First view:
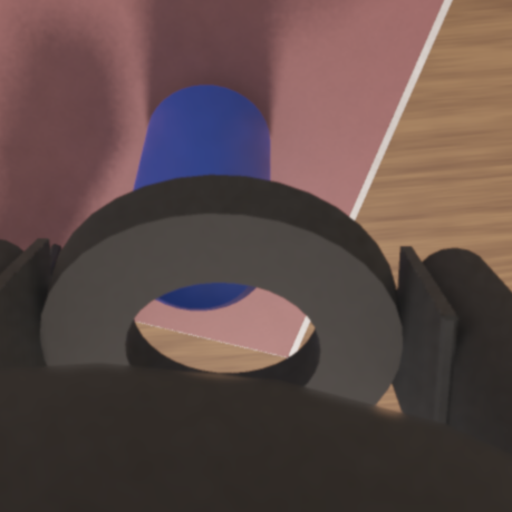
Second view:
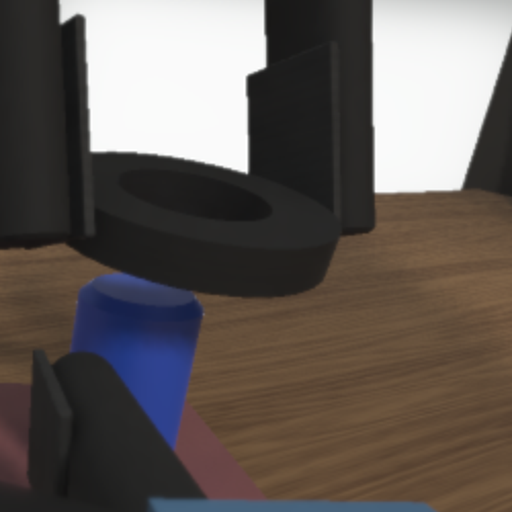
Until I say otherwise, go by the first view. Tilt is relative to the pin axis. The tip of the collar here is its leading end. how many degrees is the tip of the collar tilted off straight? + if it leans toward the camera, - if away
+7°
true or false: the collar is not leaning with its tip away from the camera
true
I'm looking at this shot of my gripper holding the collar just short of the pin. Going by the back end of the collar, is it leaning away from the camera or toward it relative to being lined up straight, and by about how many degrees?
Away from the camera, 7°
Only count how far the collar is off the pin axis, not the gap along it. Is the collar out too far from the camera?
Yes
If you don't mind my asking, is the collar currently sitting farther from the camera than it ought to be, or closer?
farther
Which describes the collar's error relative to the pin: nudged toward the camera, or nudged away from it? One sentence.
It's nudged away from the camera.
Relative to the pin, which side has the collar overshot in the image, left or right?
Right
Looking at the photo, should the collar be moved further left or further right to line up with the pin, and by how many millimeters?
Further left, 5.0 mm
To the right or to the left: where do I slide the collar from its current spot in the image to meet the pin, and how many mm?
To the left, 5.0 mm
